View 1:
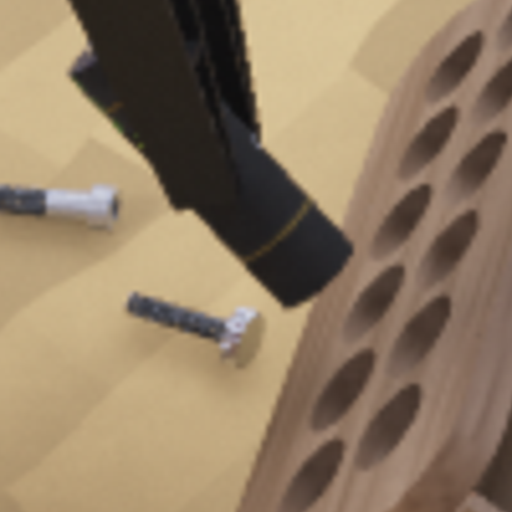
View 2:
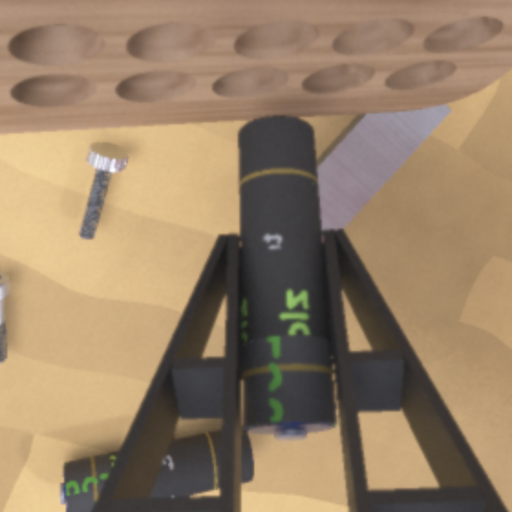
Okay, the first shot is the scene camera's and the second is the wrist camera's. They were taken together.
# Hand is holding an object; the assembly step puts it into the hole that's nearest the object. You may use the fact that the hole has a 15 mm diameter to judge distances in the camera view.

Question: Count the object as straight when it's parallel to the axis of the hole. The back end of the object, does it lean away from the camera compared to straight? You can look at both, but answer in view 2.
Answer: No
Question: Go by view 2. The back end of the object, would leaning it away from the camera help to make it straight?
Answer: Yes
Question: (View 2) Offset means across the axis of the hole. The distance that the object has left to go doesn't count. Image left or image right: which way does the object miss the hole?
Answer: Image right
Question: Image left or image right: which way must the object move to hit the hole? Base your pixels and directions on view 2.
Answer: Image left
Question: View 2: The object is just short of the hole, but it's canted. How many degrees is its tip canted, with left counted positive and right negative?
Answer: -6°
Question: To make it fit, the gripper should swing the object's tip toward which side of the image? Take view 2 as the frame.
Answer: Left
